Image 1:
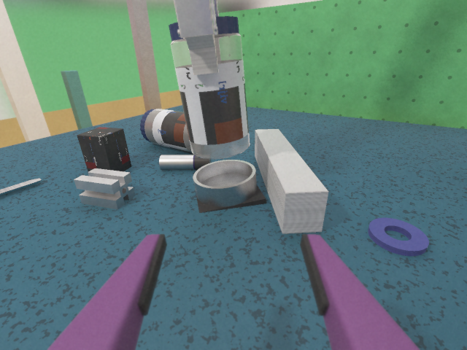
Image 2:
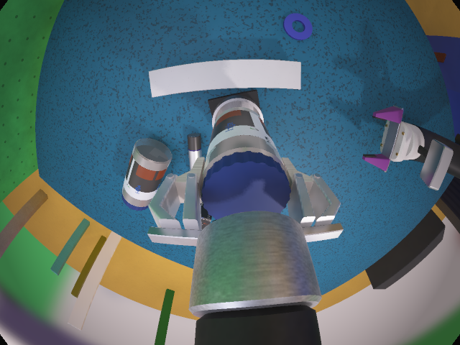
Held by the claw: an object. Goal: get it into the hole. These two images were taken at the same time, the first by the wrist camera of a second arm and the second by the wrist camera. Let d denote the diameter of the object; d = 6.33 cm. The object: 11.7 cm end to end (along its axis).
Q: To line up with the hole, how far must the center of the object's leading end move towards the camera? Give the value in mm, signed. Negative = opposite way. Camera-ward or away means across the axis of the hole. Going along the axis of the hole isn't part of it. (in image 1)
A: 0.0
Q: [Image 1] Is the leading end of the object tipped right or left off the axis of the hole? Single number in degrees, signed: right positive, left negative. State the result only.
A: 0
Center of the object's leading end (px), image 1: (220, 148)
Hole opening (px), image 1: (224, 172)
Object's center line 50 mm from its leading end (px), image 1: (214, 101)
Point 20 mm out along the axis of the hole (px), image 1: (222, 156)
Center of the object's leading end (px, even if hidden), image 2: (238, 131)
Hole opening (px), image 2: (237, 123)
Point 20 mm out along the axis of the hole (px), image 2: (238, 128)
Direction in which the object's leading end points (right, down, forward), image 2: [0.00, -0.58, 0.81]
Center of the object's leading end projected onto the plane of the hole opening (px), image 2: (237, 123)
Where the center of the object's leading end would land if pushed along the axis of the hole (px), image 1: (224, 172)
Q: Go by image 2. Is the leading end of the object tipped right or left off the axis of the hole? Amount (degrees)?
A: 0°
